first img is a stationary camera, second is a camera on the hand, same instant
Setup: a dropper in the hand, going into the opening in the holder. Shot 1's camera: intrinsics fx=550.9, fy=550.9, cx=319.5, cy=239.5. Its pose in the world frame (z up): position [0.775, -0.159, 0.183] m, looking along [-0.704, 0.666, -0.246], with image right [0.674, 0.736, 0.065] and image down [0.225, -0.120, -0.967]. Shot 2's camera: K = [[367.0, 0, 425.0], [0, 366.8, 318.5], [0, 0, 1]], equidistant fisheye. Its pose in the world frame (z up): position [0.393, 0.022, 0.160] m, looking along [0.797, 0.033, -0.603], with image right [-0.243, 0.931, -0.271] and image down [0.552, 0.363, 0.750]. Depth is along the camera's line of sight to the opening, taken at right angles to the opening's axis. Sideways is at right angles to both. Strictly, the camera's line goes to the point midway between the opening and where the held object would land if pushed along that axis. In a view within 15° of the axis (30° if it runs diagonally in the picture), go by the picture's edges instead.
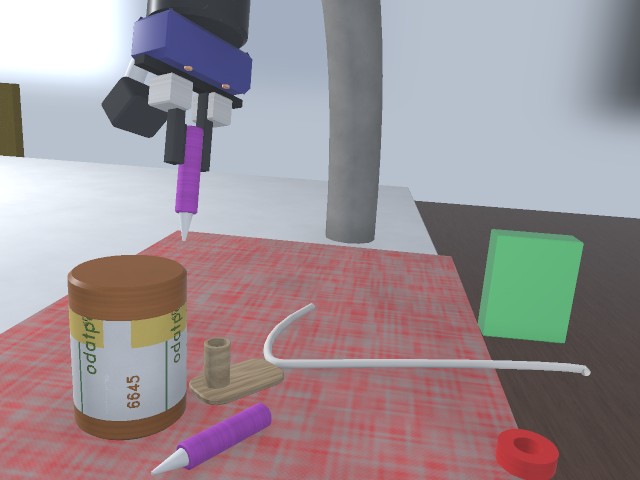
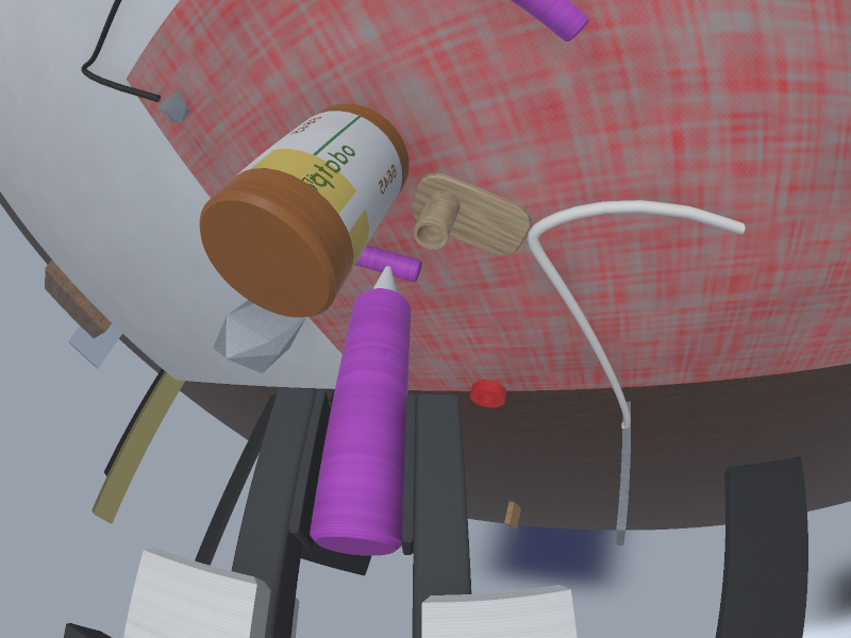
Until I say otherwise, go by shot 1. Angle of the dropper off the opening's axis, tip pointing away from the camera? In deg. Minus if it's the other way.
-18.4

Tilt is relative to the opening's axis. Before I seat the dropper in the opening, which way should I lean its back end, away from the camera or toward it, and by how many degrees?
Toward the camera, by 18.4 degrees.

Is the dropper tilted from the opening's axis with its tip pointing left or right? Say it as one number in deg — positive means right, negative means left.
-3.5

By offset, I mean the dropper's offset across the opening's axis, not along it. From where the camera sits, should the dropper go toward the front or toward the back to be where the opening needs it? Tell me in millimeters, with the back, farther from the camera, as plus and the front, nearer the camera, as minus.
-26 mm
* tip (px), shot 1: (183,241)
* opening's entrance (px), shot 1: (217,342)
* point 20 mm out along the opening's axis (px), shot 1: (218,312)
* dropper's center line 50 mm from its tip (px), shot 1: (189,163)
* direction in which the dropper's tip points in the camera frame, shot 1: [-0.06, 1.00, -0.08]
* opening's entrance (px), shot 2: (430,236)
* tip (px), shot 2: (388,268)
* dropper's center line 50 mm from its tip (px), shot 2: (368,421)
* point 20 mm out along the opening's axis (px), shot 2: (417,264)
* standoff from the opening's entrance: 59 mm
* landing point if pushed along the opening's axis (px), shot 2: (439,172)
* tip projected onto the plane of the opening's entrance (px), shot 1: (183,326)
